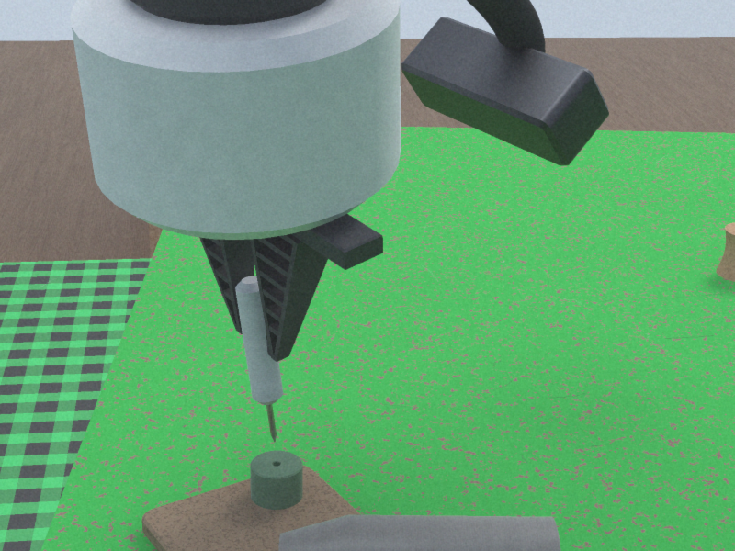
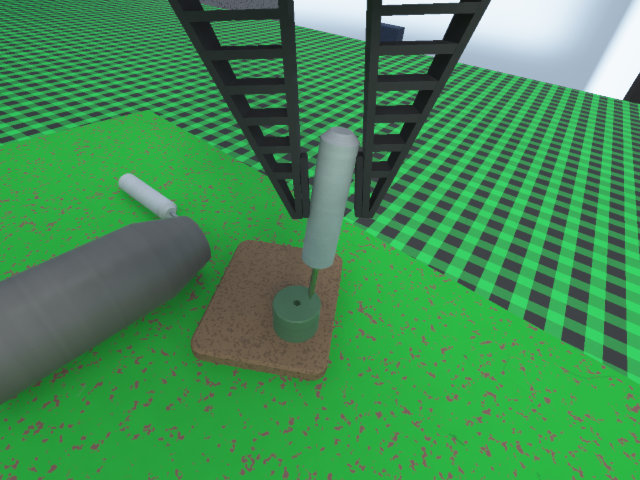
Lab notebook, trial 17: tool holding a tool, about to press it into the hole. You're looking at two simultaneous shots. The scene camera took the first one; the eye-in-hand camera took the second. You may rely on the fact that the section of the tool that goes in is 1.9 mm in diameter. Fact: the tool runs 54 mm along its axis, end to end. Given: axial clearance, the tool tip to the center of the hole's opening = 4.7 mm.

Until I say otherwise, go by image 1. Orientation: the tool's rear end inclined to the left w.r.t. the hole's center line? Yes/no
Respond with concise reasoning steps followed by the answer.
Tip at [274, 442]
50 mm back along its center line: [252, 292]
If it were straight, that would be at [273, 291]
The difference has a component of 21.2 px to the left
At about 3.51 px/mm, that's 21.2 / 3.51 = 6.0 mm
Its rear end leans asin(6.0 / 50) = 7° that way, so its tip points to the right
Answer: yes
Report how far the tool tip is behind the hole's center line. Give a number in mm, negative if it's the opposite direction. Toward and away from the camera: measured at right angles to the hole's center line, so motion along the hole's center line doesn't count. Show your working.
Image 1: tip at [274, 442], hole at [276, 463]
Image 2: tip at [309, 299], hole at [296, 302]
Let g be the gap along the axis, d the offset away from image 1's camera, and s the offset to the right in image 1
s ≈ -0.5 mm
In image 1 it looks 6.4 mm out along the axis: 0.85 g + 0.53 d = 6.4
In image 2 it looks 1.2 mm out along the axis: 0.64 g - 0.46 d - 0.61 s = 1.2
Solving: g = 4.7 mm, d = 4.6 mm
Answer: 4.6
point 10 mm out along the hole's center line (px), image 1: [276, 434]
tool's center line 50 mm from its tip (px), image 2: [338, 147]
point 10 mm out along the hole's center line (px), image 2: [298, 281]
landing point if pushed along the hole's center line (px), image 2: [308, 308]
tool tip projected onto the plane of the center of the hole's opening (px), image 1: [274, 455]
